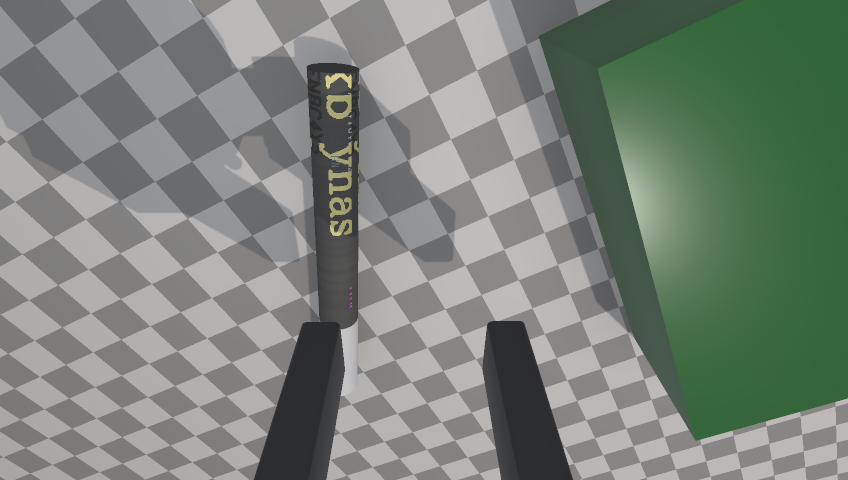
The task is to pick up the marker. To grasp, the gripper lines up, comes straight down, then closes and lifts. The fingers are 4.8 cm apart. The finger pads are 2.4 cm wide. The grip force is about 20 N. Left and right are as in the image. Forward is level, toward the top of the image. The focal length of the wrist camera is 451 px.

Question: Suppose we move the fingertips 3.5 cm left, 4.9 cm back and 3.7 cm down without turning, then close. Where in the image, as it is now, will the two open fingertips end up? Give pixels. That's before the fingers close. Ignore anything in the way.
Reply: [289, 366] and [392, 365]

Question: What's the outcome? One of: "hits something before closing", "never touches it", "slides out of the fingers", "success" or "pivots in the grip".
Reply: success
